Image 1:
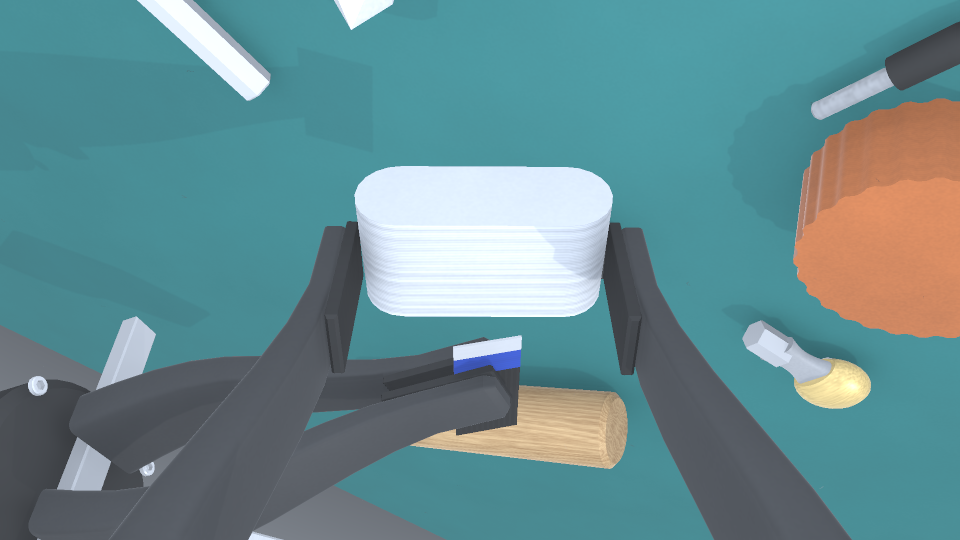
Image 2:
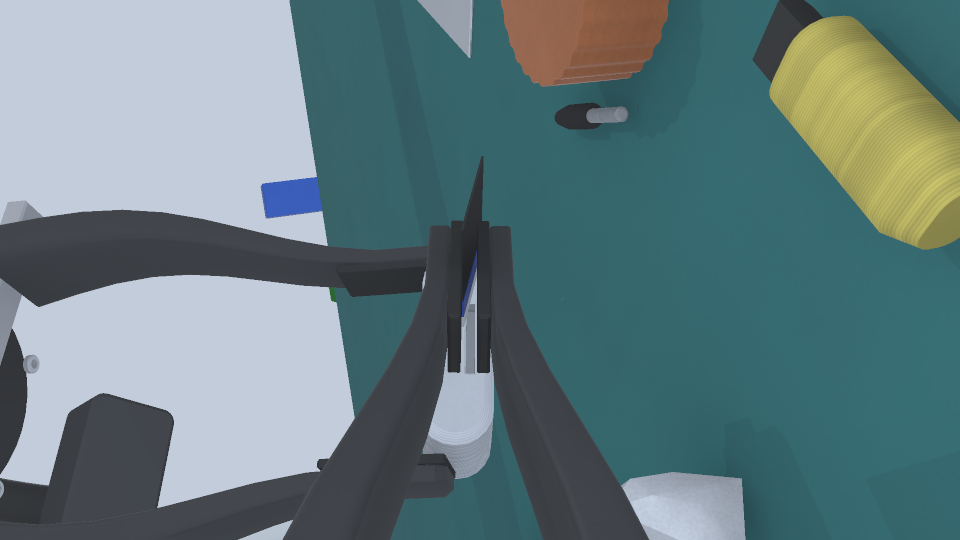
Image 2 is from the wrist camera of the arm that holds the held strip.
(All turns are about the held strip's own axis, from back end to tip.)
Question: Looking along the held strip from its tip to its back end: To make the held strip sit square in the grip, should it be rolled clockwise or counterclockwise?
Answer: Clockwise

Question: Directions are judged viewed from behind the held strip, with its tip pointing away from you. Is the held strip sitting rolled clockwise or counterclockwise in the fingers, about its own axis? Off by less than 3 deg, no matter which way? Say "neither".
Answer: Clockwise

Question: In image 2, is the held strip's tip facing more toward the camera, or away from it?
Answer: Away
